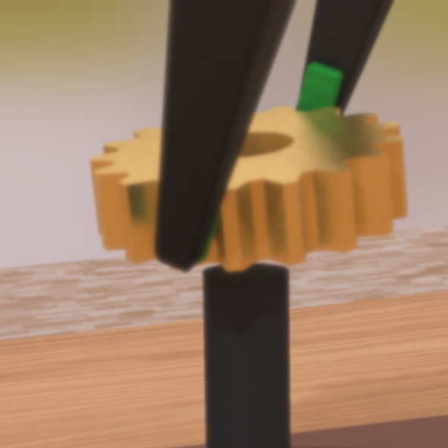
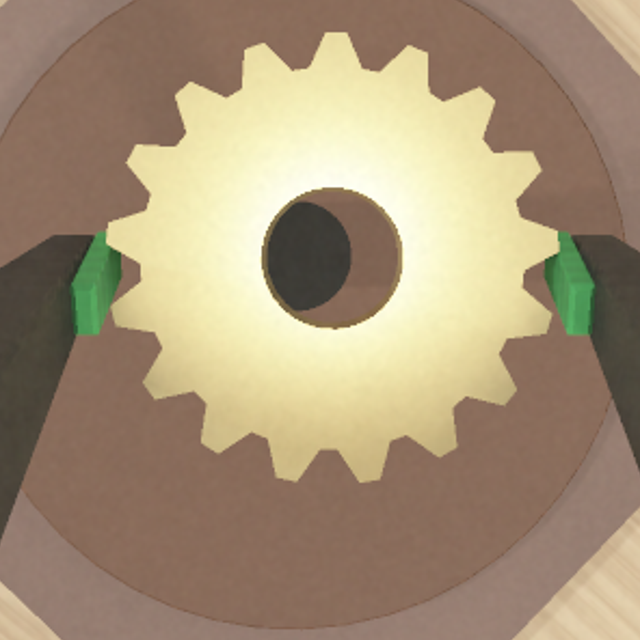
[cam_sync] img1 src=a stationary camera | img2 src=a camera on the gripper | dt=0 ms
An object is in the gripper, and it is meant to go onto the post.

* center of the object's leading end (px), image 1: (251, 219)
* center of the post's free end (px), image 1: (245, 270)
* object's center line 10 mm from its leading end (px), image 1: (245, 153)
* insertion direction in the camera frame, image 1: [0.03, 0.99, 0.16]
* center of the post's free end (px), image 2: (296, 256)
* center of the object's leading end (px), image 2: (332, 257)
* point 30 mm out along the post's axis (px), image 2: (342, 265)
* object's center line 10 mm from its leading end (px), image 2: (332, 257)
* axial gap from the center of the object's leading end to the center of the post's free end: 7 mm
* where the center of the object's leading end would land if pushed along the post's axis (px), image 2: (322, 255)
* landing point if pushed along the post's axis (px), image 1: (252, 267)

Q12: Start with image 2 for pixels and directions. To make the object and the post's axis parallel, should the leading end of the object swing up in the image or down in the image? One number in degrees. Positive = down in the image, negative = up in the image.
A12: -1.1

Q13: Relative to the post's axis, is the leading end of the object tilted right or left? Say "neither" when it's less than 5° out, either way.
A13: right

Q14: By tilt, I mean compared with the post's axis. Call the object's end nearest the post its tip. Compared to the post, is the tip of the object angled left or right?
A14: Right.

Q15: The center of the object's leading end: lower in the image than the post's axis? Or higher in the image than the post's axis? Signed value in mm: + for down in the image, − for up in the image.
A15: 0

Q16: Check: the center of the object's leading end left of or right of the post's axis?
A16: right

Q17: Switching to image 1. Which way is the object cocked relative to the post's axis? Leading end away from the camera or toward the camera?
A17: away

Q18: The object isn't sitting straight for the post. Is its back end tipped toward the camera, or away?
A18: Toward
